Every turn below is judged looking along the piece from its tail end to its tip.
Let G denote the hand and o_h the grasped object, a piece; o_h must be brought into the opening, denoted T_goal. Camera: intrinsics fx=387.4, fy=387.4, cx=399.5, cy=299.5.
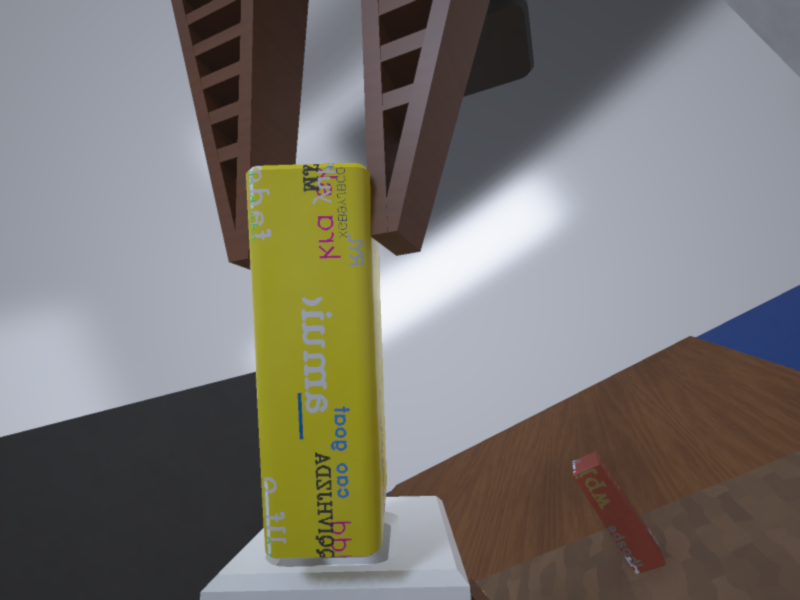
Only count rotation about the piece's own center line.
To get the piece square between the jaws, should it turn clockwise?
Yes
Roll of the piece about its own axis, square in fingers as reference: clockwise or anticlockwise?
Anticlockwise
